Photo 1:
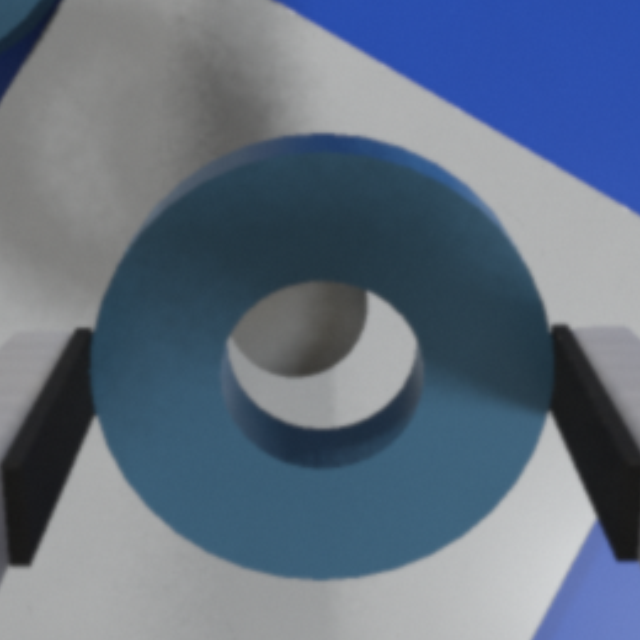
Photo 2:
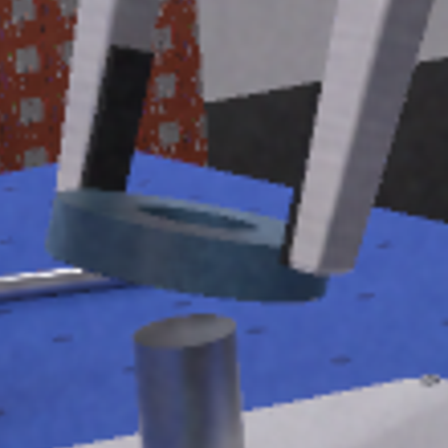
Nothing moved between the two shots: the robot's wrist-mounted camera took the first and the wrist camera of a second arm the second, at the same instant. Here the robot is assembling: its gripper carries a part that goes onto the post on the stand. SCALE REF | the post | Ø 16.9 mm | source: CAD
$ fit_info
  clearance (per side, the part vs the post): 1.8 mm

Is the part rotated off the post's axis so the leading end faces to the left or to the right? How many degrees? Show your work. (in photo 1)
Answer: Leading end at [321, 342]
10 mm back along its center line: [322, 382]
If it were straight, that would be at [331, 354]
The difference has a component of 9.1 px to the left
At about 9.97 px/mm, that's 9.1 / 9.97 = 0.9 mm
Its back end leans asin(0.9 / 10) = 5° that way, so its leading end points to the right
So: 5 degrees right

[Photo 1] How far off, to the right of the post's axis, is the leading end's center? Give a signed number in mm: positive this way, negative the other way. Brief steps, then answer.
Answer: Leading end at [321, 342], post at [296, 305]
Gap along the axis ≈ 8.9 mm
Pushed straight on, it lands at [314, 333]
Its miss has a component of 18.0 px to the right
Scale that way ≈ 8.54 px/mm
Offset = 18.0 / 8.54 = 2.1 mm
So: 2.1

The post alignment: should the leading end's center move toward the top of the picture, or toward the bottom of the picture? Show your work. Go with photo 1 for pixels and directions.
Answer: Leading end at [321, 342], post at [296, 305]
Gap along the axis ≈ 8.9 mm
Pushed straight on, it lands at [314, 333]
Its miss has a component of 28.2 px toward the bottom of the picture
Scale that way ≈ 8.6 px/mm
Offset = 28.2 / 8.6 = 3.3 mm
So: up

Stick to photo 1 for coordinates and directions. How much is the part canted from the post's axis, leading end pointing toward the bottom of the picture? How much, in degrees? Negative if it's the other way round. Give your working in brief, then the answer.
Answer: Leading end at [321, 342]
10 mm back along its center line: [322, 382]
If it were straight, that would be at [331, 354]
The difference has a component of 28.2 px toward the bottom of the picture
At about 10.08 px/mm, that's 28.2 / 10.08 = 2.8 mm
Its back end leans asin(2.8 / 10) = 16° that way, so its leading end points toward the top of the picture
So: -16
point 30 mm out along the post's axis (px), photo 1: [321, 334]
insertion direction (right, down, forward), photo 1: [-0.10, 0.03, 0.99]
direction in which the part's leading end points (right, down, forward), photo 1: [0.00, -0.25, 0.97]
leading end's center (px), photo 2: [187, 270]
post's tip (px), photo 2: [184, 330]
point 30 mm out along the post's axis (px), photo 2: [171, 151]
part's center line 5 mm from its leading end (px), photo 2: [193, 240]
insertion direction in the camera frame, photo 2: [0.05, 0.99, 0.09]
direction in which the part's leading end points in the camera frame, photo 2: [-0.19, 0.98, -0.08]
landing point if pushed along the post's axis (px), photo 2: [191, 322]

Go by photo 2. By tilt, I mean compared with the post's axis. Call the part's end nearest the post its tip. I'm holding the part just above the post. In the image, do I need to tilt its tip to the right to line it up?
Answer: Yes

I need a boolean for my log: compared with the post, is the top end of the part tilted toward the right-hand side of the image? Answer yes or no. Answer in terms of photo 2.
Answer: yes
